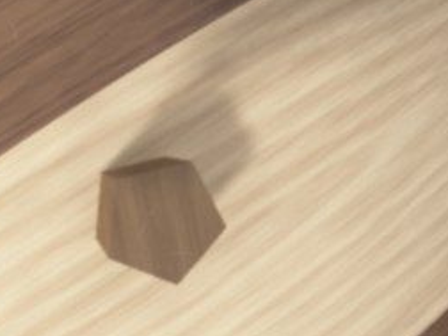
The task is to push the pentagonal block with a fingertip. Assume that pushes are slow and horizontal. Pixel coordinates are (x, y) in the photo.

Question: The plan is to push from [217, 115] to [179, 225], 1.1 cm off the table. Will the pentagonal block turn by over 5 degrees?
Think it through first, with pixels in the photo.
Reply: In the photo, it goes mostly down.
The center of mass is at [153, 215]. Projected to the push's height, it's at [149, 212].
The push's line passes right of the center of mass.
Pushing down, right of the center of mass, turns it clockwise.
Answer: Yes
